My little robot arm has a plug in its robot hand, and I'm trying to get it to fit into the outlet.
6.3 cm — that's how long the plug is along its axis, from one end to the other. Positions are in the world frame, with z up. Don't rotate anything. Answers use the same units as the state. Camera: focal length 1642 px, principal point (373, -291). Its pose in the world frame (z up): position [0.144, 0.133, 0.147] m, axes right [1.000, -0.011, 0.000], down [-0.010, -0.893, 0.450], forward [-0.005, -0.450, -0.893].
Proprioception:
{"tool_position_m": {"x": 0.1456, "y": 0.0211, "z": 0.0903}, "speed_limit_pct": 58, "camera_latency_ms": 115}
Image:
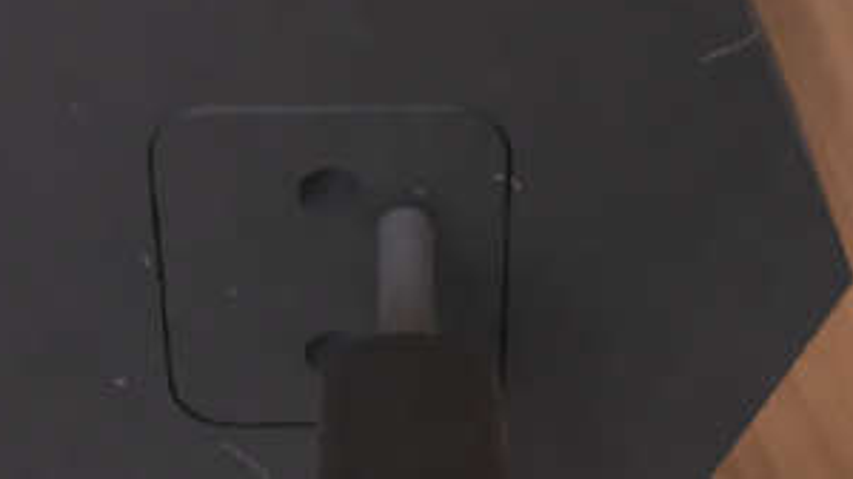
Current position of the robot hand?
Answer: {"x": 0.1456, "y": 0.0211, "z": 0.0903}
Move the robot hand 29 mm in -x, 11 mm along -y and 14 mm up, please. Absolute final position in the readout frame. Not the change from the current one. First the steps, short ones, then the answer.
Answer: Now at {"x": 0.1456, "y": 0.0211, "z": 0.0903}
Move by {"x": -0.0290, "y": -0.0110, "z": 0.0140}
x: 0.1456 - 0.0290 = 0.1166
y: 0.0211 - 0.0110 = 0.0101
z: 0.0903 + 0.0140 = 0.1043
So: {"x": 0.1166, "y": 0.0101, "z": 0.1043}
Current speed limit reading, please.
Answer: 58%
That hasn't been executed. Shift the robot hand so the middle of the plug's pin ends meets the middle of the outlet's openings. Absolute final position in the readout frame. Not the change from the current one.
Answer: {"x": 0.1394, "y": 0.0228, "z": 0.0886}
